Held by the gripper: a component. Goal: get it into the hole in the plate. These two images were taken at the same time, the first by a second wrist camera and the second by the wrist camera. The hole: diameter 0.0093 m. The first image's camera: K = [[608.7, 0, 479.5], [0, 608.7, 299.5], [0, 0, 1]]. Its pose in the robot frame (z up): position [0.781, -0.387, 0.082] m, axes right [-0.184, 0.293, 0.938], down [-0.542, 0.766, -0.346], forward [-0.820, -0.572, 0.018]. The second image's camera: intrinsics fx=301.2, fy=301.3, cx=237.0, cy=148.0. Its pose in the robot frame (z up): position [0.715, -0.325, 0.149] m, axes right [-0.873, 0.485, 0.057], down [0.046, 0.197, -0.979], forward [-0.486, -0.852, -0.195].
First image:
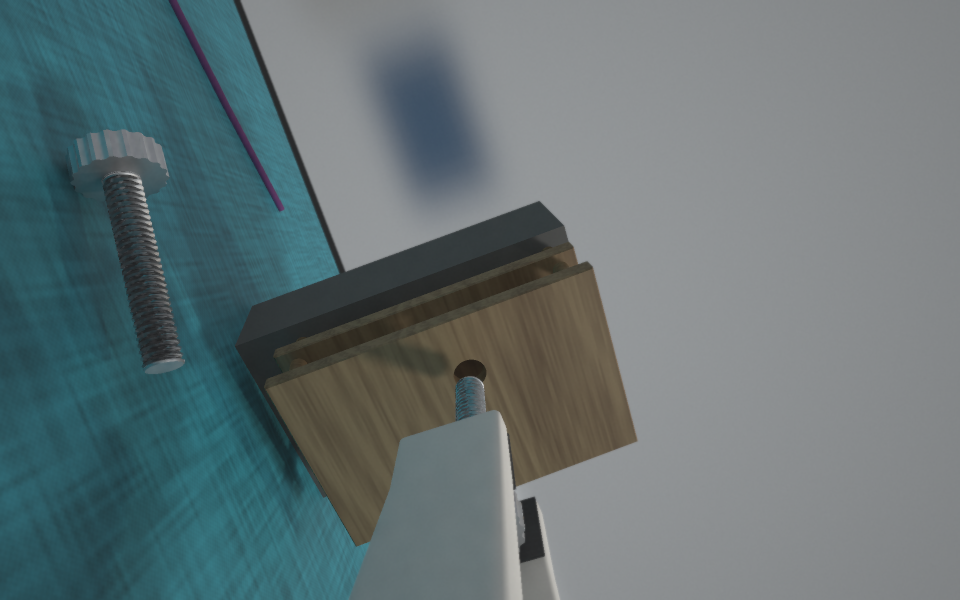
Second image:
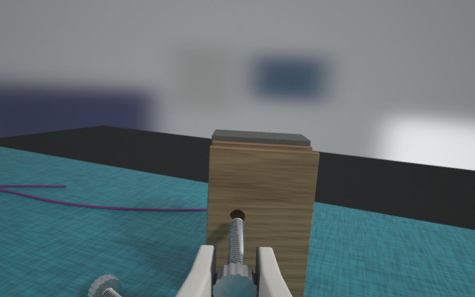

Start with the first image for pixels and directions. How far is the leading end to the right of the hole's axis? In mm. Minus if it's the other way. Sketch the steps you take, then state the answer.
Leading end at (469,387), hole at (470,374)
Gap along the axis ≈ 6.3 mm
Pushed straight in, it lands at (466,375)
Its miss has a component of 4.1 px to the left
Scale that way ≈ 3.59 px/mm
Offset = 4.1 / 3.59 = 1.1 mm
Answer: -1.1

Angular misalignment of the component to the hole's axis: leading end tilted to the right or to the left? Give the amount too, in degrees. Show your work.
Leading end at (469,387)
10 mm back along its center line: (470,409)
If it were straight, that would be at (475,408)
The difference has a component of 5.1 px to the left
At about 3.93 px/mm, that's 5.1 / 3.93 = 1.3 mm
Its tail end leans asin(1.3 / 10) = 7° that way, so its leading end points to the right
Answer: right, 7°

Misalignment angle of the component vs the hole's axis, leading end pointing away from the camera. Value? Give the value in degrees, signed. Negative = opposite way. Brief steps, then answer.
Leading end at (469,387)
10 mm back along its center line: (470,409)
If it were straight, that would be at (475,408)
The difference has a component of 0.5 px further from the camera
At about 3.27 px/mm, that's 0.5 / 3.27 = 0.2 mm
Its tail end leans asin(0.2 / 10) = 1° that way, so its leading end points nearer to the camera
Answer: -1
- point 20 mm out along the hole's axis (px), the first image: (482,414)
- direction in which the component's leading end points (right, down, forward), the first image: [-0.04, -0.44, 0.90]
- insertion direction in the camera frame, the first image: [-0.16, -0.40, 0.90]
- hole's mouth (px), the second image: (237,217)
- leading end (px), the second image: (237,223)
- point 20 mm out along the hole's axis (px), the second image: (236,232)
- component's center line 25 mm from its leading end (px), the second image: (236,251)
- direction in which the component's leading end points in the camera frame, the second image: [0.02, -0.32, 0.95]
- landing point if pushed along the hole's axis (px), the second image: (237,218)
